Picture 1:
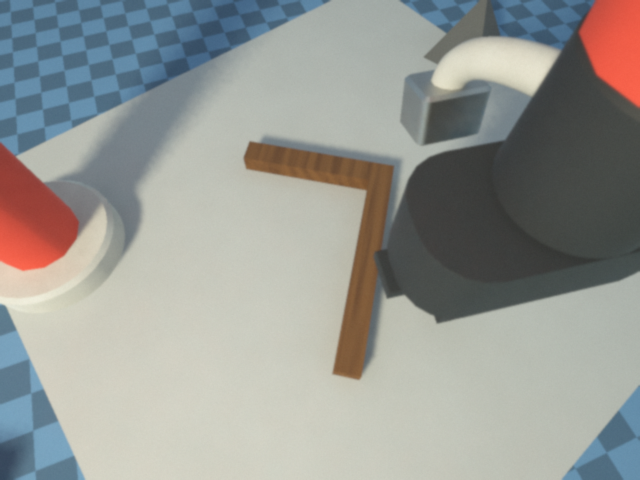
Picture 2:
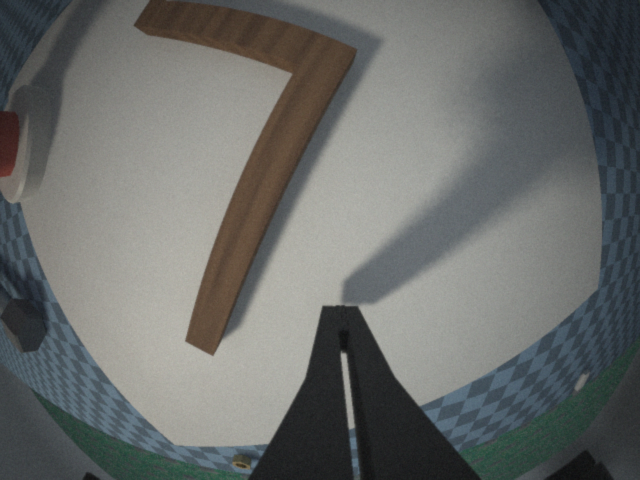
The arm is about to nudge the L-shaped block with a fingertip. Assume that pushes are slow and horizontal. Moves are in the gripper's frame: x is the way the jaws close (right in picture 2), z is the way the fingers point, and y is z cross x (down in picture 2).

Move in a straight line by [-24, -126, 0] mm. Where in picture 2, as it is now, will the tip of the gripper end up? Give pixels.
[292, 22]

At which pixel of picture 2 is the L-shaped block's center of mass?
[233, 131]

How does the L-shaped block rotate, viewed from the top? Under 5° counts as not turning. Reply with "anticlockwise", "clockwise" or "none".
anticlockwise

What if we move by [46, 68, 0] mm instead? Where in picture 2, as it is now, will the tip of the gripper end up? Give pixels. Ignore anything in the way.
[405, 404]
